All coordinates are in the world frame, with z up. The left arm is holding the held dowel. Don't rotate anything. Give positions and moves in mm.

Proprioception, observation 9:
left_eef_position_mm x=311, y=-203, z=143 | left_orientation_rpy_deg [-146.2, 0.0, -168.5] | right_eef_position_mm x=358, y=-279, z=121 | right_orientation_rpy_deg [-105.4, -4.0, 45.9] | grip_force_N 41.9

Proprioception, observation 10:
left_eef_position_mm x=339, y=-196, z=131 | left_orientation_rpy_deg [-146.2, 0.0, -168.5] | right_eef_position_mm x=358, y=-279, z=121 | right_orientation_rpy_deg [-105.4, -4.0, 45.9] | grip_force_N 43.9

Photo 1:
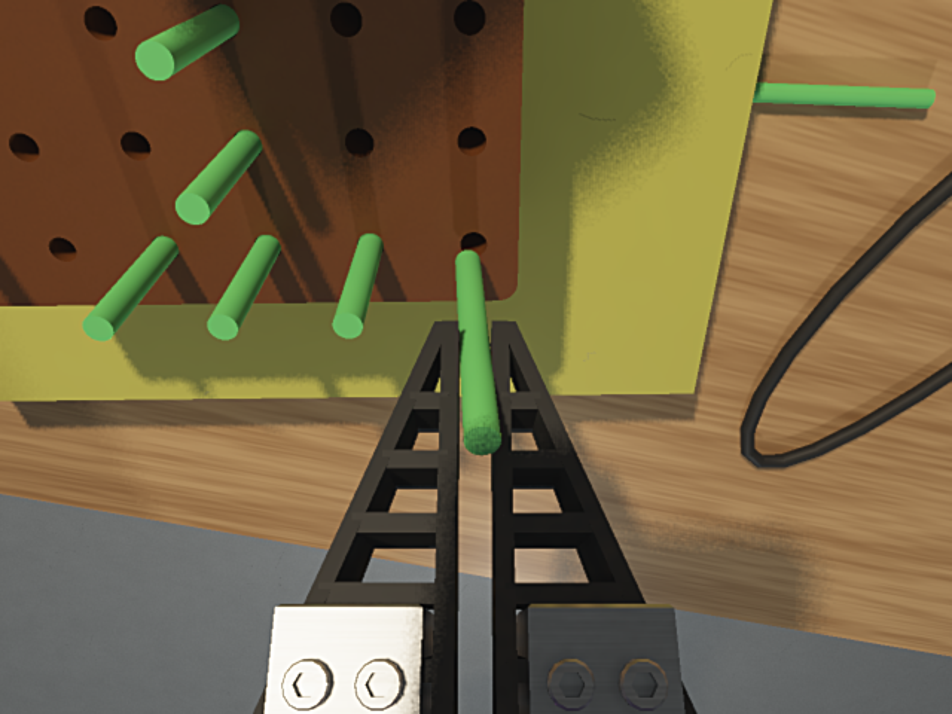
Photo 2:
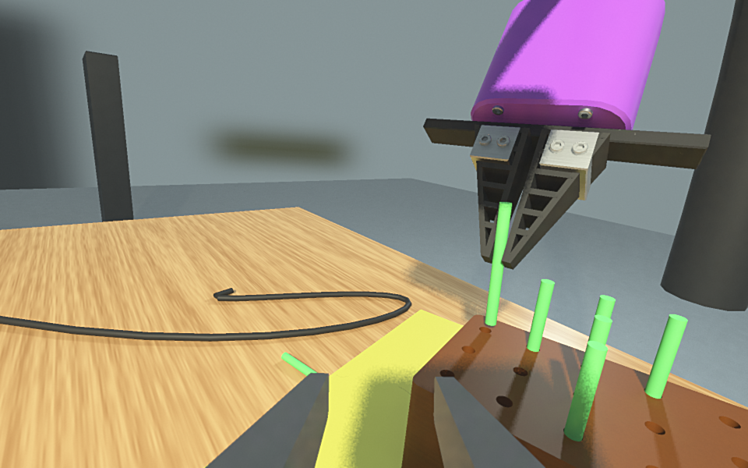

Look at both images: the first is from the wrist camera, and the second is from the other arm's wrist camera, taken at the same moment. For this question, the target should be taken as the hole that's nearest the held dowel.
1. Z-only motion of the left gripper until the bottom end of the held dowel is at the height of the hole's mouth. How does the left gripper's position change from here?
x=0, y=0, z=-3
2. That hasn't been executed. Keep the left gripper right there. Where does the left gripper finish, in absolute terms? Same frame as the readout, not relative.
x=339, y=-196, z=131
